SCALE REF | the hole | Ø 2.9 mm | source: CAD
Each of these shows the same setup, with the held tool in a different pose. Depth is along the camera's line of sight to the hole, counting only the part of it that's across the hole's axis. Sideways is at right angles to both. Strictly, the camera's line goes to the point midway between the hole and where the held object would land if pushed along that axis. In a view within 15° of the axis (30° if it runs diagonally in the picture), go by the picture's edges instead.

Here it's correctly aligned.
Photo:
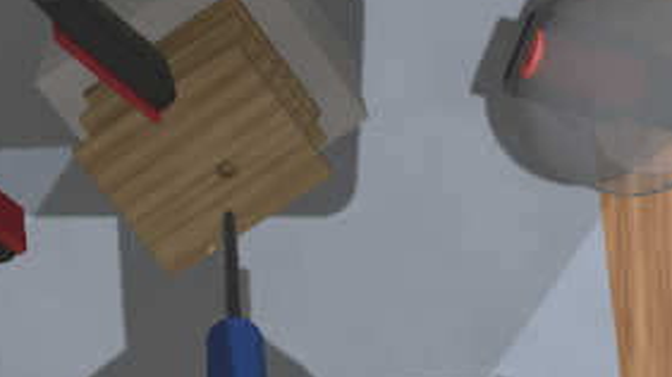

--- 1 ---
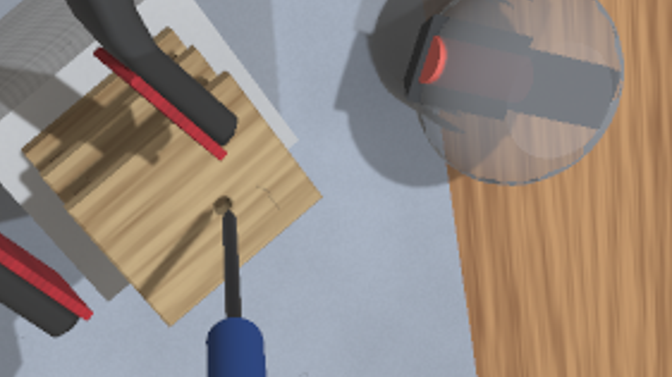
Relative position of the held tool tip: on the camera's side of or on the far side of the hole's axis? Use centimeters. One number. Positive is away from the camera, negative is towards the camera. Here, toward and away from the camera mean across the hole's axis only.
-0.3
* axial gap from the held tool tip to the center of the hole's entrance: 0.6 cm

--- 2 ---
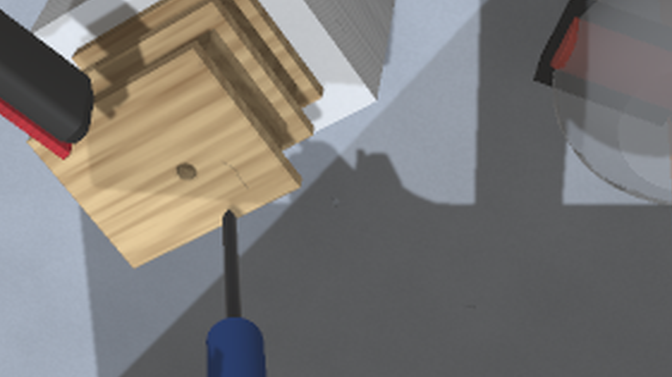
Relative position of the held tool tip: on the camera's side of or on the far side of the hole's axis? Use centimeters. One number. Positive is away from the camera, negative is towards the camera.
0.3
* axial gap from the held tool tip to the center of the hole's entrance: 0.1 cm

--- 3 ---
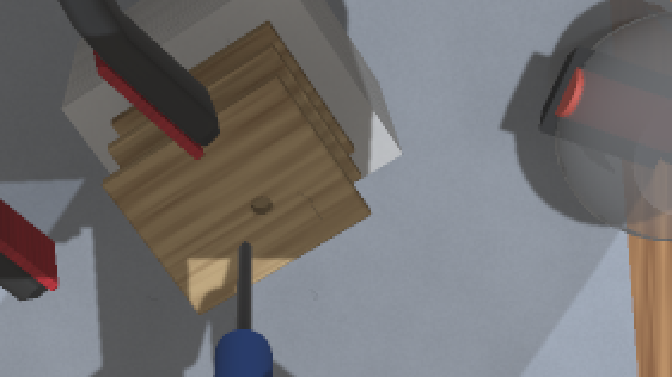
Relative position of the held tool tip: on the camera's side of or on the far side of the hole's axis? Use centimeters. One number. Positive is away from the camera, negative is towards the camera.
0.2
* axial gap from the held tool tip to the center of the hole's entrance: 0.6 cm

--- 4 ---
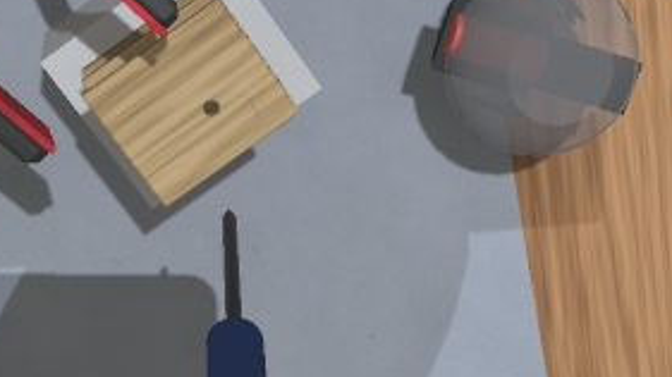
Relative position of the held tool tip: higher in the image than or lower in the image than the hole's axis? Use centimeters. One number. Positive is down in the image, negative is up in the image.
0.2
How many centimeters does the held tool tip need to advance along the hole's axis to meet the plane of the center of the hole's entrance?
Can't tell exactly from nearly end-on: about 3.7 to 6.5 cm. A look from the side would help.

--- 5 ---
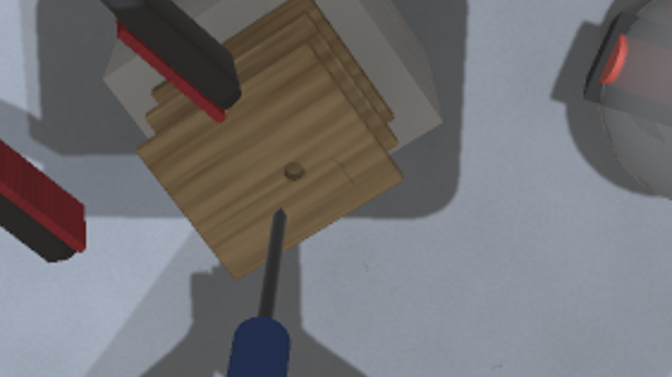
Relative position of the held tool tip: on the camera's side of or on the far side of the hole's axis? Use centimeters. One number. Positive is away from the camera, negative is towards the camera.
0.1
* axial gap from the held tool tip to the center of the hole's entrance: 1.0 cm

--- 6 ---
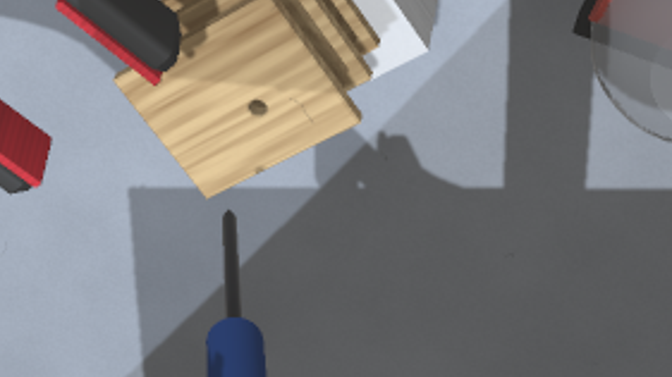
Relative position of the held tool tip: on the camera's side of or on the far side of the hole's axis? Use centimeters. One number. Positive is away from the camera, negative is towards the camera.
0.0
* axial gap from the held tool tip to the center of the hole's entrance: 2.7 cm

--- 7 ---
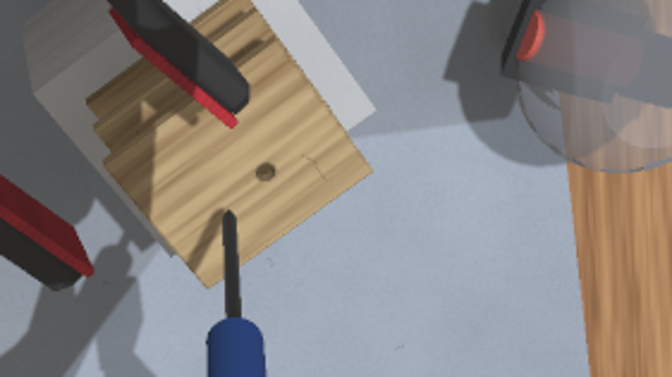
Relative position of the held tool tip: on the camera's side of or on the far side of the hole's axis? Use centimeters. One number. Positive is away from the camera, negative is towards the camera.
0.1
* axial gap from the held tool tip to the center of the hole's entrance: 0.4 cm
